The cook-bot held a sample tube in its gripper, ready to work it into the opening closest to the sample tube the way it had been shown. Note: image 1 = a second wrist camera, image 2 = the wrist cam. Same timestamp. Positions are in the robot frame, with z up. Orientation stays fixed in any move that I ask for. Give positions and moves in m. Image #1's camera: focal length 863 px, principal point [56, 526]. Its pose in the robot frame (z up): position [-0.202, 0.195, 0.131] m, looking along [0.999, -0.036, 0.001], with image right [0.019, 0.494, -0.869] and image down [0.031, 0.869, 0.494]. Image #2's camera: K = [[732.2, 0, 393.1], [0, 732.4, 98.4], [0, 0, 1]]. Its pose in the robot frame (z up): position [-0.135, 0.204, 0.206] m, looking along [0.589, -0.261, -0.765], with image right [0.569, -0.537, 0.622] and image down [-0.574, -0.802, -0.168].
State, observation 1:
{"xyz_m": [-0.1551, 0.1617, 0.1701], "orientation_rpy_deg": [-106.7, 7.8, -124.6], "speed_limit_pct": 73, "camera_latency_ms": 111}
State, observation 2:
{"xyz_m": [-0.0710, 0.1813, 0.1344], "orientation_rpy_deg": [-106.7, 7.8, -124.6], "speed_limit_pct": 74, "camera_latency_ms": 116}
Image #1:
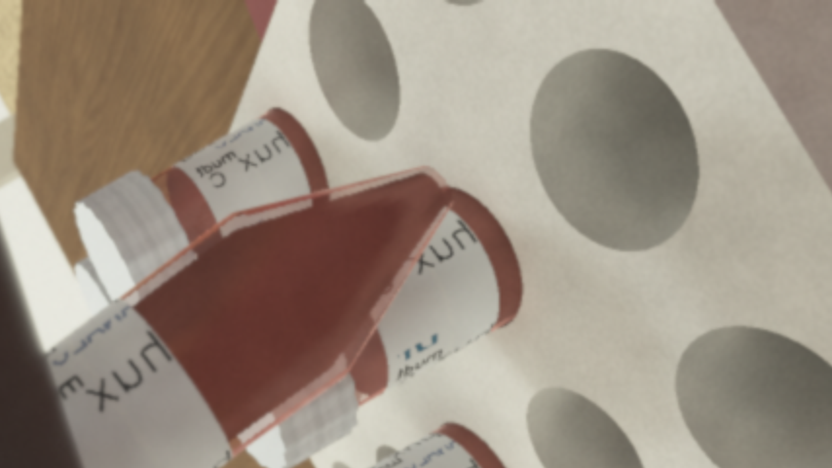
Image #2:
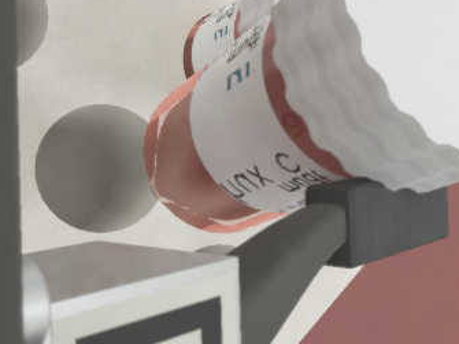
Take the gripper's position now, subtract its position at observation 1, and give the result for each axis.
[0.0841, 0.0196, -0.0357]
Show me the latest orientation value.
[-106.7, 7.8, -124.6]
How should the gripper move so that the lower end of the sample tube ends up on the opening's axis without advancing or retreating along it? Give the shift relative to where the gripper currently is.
[-0.0007, 0.0079, 0.0000]
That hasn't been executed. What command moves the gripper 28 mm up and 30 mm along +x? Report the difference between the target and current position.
[0.0300, 0.0000, 0.0280]
